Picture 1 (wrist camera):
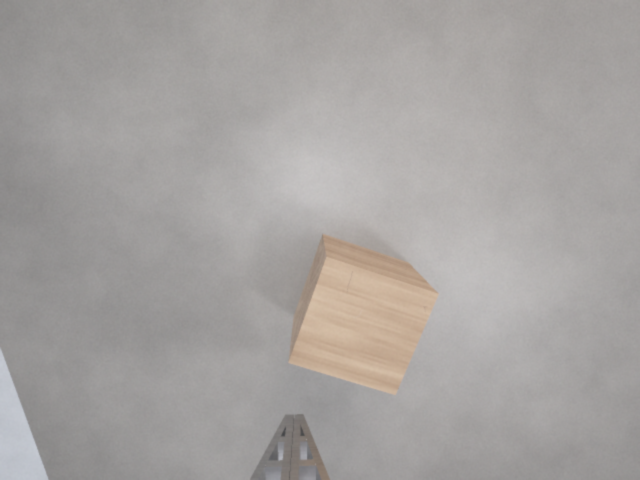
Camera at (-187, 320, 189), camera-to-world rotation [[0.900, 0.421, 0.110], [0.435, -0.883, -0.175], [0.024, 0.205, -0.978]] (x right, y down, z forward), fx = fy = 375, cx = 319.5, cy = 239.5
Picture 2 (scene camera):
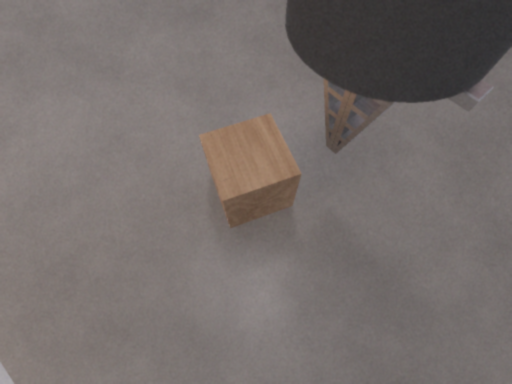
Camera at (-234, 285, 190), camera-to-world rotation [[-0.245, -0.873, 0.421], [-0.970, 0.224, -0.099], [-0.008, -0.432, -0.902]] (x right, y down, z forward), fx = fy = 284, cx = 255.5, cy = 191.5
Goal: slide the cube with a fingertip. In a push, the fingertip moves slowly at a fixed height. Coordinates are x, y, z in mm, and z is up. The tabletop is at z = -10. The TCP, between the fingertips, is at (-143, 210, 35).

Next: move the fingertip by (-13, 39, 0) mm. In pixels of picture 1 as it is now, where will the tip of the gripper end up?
(305, 342)

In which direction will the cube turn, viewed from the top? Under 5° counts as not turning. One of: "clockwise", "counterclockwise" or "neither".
clockwise

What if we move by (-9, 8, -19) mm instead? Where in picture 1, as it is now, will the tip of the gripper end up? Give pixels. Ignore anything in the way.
(285, 379)
